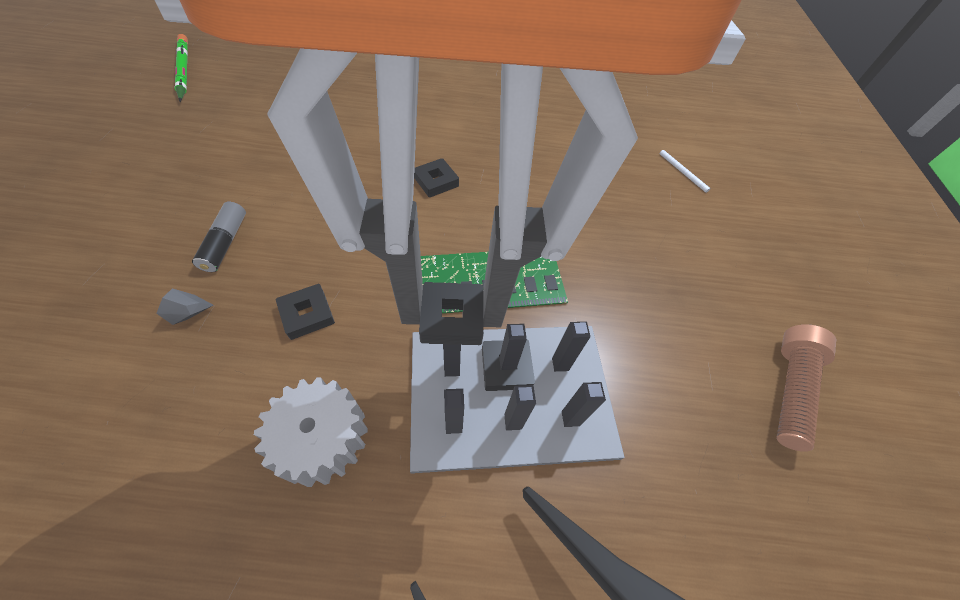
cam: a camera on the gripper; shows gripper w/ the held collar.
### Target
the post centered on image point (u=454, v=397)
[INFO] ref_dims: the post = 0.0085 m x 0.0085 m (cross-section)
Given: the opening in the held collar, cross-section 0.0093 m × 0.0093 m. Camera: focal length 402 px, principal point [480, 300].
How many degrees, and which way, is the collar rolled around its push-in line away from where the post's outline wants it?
4° clockwise.
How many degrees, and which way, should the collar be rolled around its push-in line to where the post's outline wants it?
4° counterclockwise.
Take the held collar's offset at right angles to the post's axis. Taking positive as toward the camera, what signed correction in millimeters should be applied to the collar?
+33 mm
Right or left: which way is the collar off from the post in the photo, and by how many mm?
Left, 1 mm
